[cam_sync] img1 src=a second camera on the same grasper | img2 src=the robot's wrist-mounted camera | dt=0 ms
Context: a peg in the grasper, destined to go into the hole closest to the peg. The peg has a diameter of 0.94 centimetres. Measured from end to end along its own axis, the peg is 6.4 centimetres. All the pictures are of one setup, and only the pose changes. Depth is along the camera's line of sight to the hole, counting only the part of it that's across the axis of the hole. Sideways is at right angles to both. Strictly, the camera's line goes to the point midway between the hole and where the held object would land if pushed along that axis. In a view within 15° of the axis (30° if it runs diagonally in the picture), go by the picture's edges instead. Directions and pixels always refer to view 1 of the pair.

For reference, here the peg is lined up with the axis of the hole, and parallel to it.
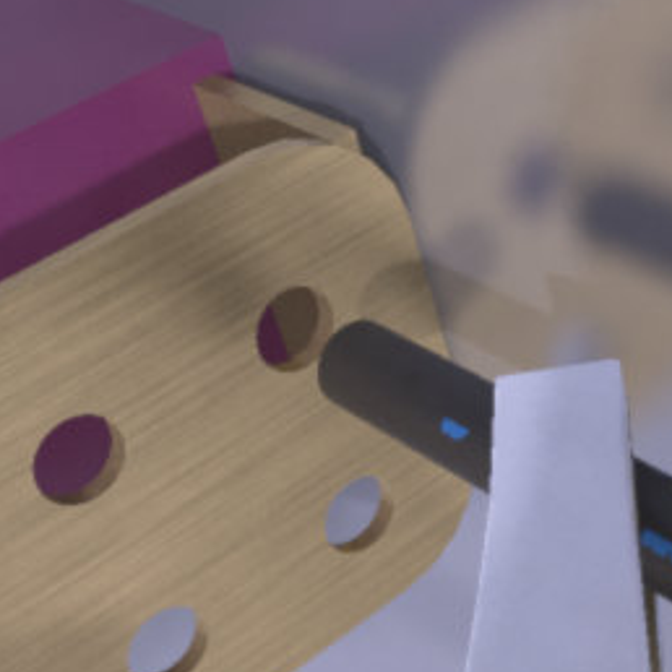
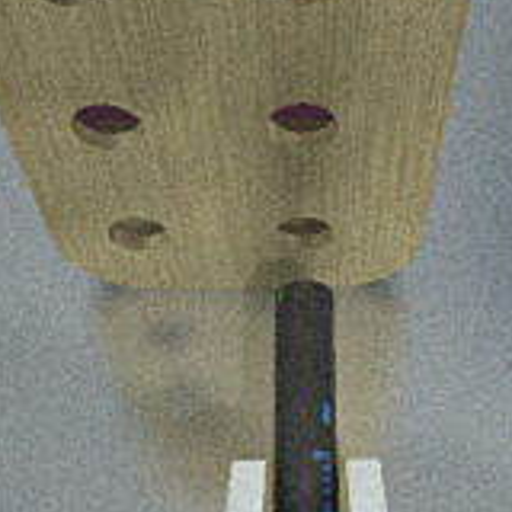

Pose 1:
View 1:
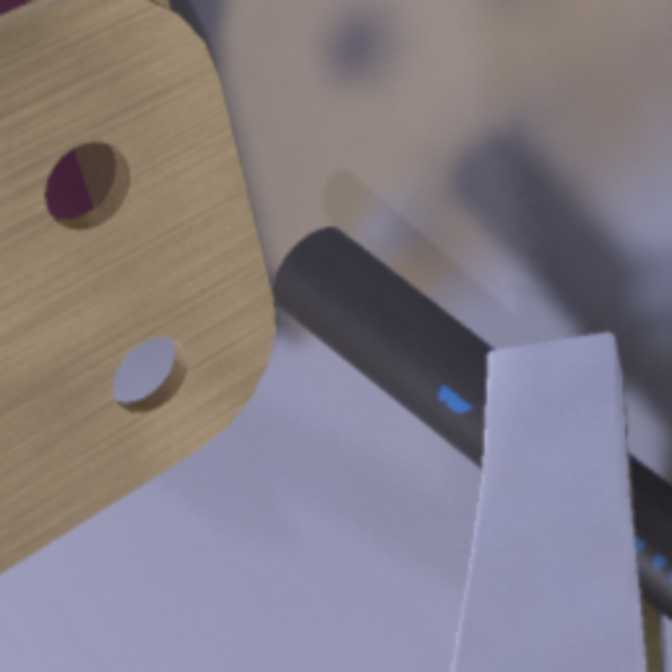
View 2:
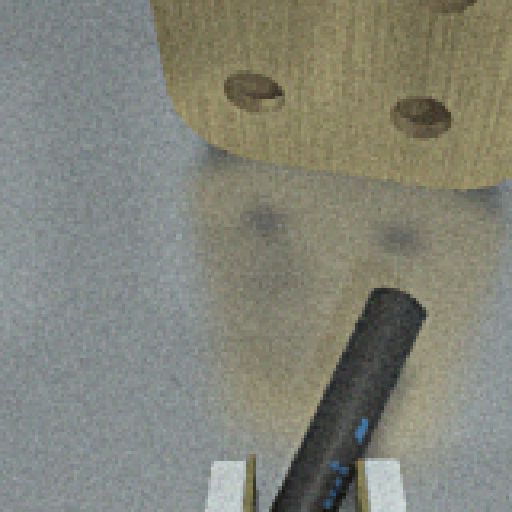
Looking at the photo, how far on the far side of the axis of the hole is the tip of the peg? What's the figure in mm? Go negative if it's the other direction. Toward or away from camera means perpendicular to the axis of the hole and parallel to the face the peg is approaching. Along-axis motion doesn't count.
2.2

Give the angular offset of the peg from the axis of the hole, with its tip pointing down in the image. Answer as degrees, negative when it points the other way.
-2.4

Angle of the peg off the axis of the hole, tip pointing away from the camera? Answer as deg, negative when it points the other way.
-15.7

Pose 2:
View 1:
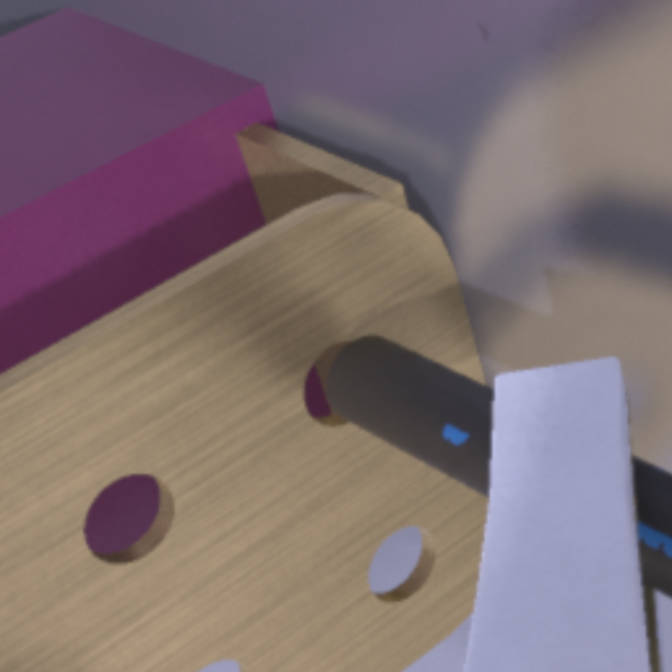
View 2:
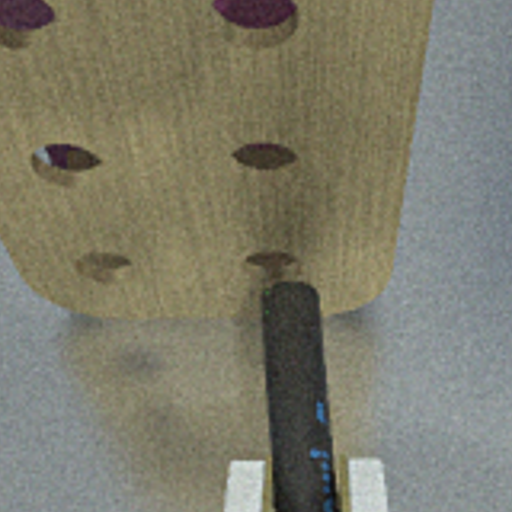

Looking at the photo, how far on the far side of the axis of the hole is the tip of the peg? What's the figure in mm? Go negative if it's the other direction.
-2.2

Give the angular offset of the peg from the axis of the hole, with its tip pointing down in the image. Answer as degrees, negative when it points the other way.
1.4

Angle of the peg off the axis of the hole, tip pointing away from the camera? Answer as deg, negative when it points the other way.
3.7

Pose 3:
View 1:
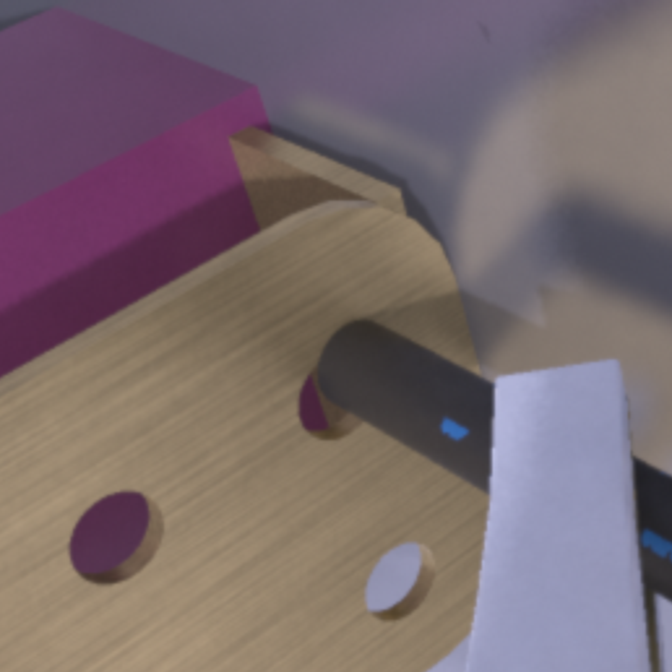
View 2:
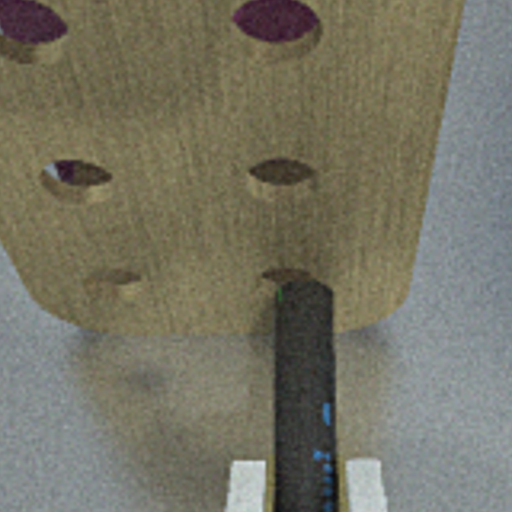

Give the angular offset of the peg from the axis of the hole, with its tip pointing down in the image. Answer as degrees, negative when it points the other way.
0.0

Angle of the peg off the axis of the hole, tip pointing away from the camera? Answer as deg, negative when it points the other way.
0.0

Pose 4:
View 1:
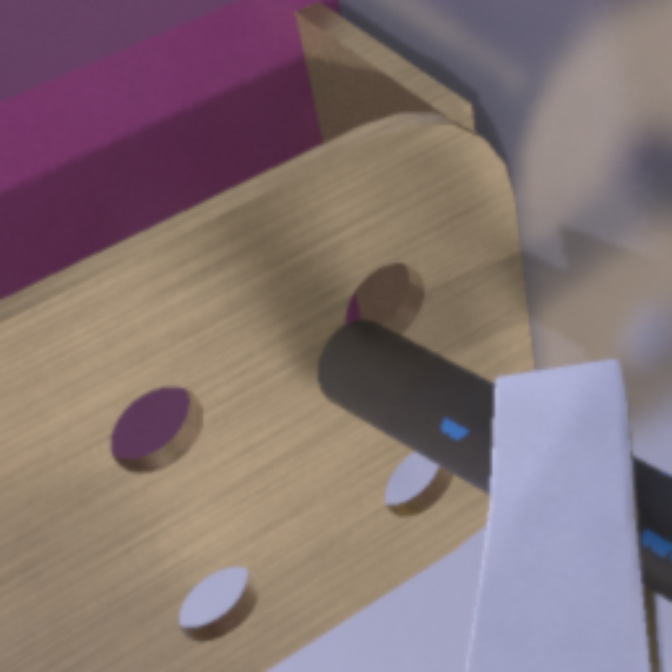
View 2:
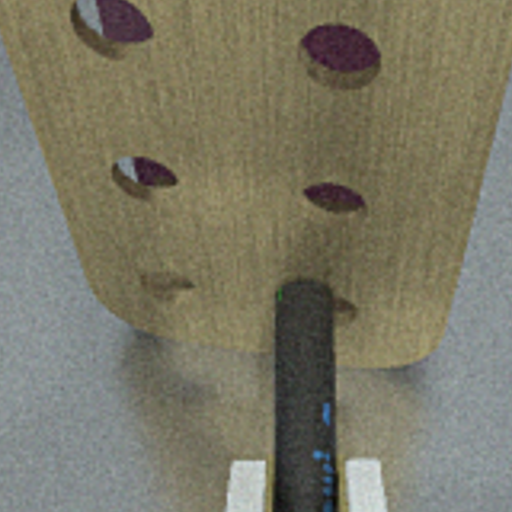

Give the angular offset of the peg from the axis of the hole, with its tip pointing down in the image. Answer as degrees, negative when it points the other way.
8.4

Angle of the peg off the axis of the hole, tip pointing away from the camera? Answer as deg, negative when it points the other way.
6.6
